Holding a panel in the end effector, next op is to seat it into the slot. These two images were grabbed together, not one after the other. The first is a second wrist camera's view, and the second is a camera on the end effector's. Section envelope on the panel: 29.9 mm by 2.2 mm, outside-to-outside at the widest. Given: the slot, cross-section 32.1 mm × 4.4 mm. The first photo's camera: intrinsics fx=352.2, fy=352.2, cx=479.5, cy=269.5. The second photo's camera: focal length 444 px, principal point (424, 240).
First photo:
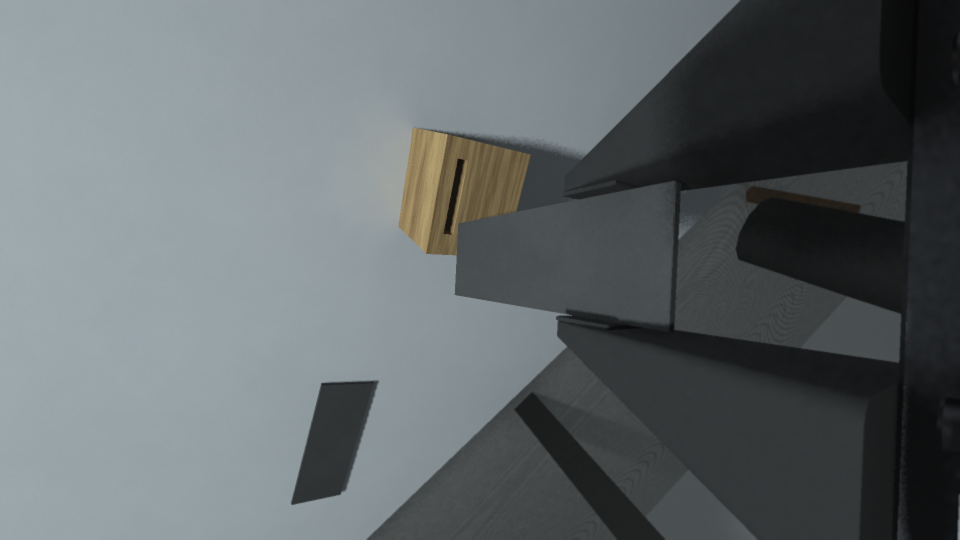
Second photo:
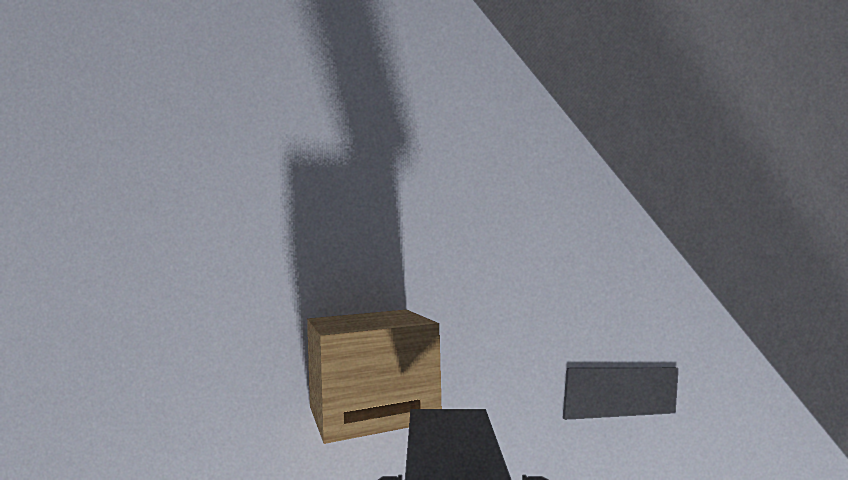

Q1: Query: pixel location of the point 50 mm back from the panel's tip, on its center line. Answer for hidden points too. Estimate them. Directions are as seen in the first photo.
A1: (538, 258)

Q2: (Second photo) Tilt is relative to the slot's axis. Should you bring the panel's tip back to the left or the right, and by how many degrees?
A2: The left, 21°

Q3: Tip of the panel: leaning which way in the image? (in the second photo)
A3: Right

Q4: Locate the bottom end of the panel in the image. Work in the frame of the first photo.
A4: (458, 259)

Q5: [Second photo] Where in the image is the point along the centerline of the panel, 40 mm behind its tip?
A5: (455, 461)

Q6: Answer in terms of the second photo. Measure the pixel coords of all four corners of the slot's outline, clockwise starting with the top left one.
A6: (343, 412), (420, 399), (420, 409), (344, 423)

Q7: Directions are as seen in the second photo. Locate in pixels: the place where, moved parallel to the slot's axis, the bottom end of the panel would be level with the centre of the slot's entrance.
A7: (435, 400)

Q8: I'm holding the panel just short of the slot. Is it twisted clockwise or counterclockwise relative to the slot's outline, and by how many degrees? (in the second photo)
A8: Clockwise, 2 degrees.

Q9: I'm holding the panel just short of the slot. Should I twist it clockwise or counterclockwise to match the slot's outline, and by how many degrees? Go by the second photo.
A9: Counterclockwise, 2 degrees.

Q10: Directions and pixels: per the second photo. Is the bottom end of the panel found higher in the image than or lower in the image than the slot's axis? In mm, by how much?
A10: higher, 1.2 mm

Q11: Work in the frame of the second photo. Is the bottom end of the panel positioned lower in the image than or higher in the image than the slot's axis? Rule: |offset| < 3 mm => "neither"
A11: neither

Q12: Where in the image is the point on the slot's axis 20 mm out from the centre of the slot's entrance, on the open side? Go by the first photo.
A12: (477, 209)

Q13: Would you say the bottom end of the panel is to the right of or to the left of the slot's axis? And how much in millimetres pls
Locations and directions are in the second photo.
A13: right, 22.9 mm

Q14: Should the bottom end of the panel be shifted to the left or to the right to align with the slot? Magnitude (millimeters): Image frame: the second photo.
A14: left, 22.9 mm

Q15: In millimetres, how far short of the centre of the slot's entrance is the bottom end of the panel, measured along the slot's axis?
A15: 12.7 mm

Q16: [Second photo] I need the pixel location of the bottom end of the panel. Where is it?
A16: (448, 411)

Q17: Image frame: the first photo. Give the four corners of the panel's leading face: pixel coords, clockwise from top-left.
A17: (458, 223), (462, 223), (459, 295), (454, 295)

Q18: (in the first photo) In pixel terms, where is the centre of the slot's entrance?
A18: (455, 198)

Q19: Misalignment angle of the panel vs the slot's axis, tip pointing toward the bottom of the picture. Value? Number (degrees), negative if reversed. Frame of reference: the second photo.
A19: 0

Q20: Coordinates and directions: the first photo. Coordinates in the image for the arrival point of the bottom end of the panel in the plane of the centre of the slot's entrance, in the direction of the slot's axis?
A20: (446, 249)

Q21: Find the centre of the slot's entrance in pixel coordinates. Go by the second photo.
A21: (383, 411)

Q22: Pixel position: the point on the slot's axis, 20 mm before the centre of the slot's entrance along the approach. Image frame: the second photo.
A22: (398, 430)

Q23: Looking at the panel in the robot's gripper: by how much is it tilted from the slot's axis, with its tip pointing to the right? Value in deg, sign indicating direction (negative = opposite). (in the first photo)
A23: -5

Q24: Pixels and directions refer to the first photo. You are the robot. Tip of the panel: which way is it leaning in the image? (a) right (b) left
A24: b
